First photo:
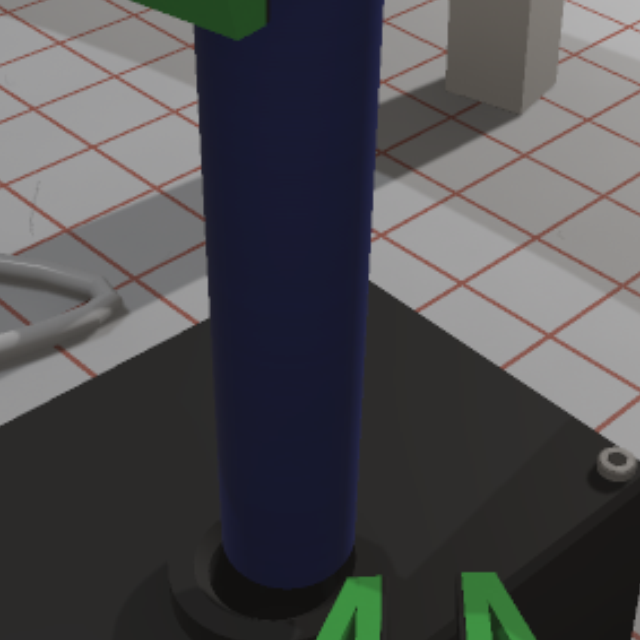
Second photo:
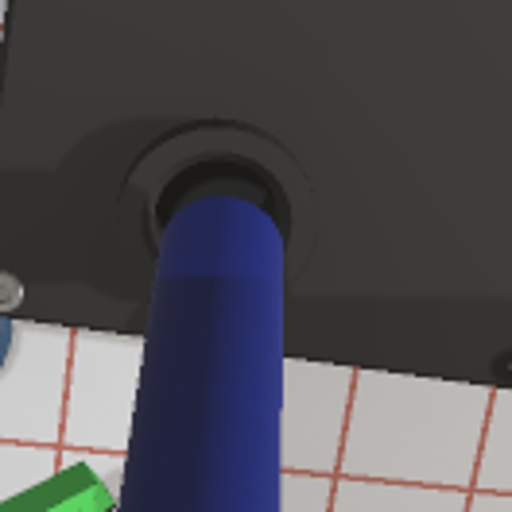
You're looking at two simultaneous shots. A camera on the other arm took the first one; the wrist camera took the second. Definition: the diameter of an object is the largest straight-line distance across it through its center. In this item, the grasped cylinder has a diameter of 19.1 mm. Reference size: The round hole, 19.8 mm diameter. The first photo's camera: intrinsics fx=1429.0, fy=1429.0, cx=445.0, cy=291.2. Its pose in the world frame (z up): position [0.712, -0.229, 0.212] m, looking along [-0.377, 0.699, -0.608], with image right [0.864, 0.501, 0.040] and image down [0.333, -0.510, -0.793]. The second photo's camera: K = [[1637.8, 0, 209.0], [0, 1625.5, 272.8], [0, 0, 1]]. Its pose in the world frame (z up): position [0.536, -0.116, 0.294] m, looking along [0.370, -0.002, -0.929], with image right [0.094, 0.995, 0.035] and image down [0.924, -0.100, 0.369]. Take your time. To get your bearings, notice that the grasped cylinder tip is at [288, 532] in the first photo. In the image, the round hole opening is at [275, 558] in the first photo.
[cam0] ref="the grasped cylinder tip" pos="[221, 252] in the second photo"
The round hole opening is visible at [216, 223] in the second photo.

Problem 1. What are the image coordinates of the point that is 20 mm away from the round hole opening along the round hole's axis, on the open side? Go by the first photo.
[270, 460]

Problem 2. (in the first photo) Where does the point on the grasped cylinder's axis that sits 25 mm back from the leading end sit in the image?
[288, 420]

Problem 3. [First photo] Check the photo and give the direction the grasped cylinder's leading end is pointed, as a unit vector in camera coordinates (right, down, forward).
[-0.08, 0.71, 0.70]

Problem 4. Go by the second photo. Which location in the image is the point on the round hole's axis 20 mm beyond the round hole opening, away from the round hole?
[222, 269]

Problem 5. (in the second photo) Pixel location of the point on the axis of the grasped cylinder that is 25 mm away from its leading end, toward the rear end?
[214, 331]

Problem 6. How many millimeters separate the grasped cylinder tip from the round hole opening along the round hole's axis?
7 mm

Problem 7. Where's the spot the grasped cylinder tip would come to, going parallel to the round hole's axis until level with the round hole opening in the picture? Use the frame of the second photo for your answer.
[219, 237]

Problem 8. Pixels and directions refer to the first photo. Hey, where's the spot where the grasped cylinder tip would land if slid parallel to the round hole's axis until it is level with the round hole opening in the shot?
[289, 564]

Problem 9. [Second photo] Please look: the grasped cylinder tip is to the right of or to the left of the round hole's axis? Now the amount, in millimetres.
0 mm

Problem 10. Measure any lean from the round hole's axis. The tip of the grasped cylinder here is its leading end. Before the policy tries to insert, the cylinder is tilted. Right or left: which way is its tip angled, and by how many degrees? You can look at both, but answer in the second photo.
Right, 5.2 degrees

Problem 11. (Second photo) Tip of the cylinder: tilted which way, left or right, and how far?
5.2° to the right

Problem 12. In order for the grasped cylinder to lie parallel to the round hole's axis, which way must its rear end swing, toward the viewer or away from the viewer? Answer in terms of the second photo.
Toward

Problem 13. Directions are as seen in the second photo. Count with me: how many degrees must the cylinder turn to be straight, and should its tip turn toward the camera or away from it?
5.3 degrees, away from the camera.
